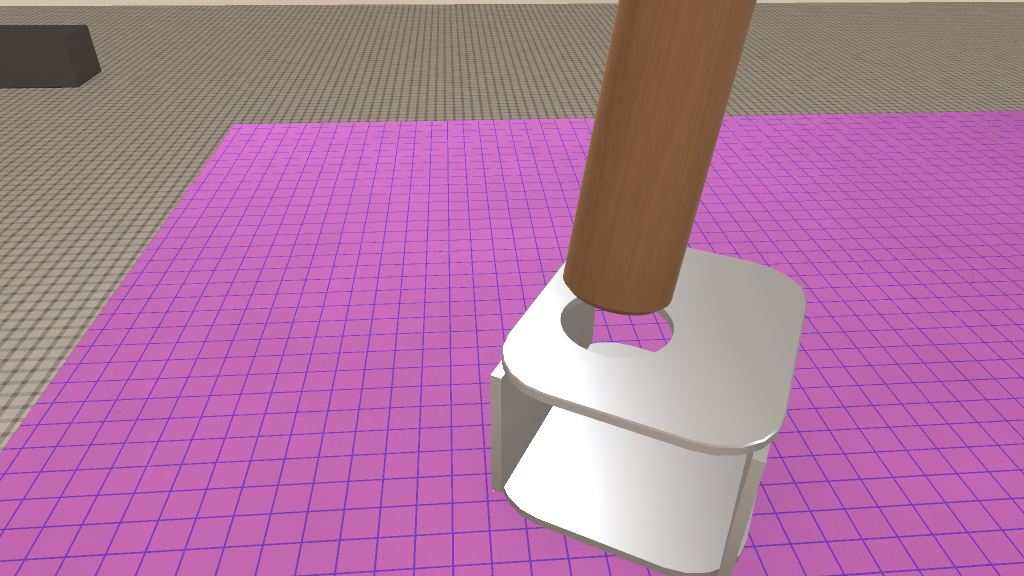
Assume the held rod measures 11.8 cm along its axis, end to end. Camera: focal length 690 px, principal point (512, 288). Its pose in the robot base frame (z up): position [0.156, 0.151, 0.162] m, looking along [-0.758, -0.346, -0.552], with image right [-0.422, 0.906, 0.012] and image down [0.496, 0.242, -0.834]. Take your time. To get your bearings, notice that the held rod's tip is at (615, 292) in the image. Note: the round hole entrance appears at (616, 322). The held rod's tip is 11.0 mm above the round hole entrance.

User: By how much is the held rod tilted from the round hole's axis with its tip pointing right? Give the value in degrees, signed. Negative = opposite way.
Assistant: -6

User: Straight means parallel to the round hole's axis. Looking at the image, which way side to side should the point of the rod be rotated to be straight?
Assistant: Right

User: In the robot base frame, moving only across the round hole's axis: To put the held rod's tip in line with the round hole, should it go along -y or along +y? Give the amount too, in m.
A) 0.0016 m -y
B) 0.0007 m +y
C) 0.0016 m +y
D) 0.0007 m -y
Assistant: B

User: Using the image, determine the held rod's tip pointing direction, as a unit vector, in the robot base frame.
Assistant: [0.17, -0.07, -0.98]

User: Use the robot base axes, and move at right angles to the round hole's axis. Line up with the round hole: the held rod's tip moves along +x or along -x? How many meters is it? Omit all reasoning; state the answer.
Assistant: -x, 0.0022 m

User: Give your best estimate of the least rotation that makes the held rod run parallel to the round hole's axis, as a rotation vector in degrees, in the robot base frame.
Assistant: [4, 10, 0]

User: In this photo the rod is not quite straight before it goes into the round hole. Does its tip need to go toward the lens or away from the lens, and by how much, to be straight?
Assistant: Away from the lens, 9°

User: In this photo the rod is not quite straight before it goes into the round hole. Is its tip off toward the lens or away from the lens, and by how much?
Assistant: Toward the lens, 9°

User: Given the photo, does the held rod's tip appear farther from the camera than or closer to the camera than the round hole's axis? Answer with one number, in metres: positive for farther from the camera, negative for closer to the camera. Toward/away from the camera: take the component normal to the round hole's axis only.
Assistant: -0.0020

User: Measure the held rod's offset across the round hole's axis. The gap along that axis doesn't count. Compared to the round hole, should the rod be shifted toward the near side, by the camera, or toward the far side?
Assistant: Toward the far side, 2.0 mm.

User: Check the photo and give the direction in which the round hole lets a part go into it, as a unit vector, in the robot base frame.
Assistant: [0.00, 0.00, -1.00]
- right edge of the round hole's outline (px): (673, 328)
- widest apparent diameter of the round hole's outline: 114 px
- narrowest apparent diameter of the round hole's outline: 66 px
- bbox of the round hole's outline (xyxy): [560, 290, 673, 357]
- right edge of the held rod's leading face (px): (662, 302)
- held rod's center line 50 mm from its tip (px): (661, 102)
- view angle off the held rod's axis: 66 degrees
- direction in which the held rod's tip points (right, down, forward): [-0.15, 0.89, 0.43]
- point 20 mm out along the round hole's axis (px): (624, 260)
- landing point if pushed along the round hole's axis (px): (611, 325)
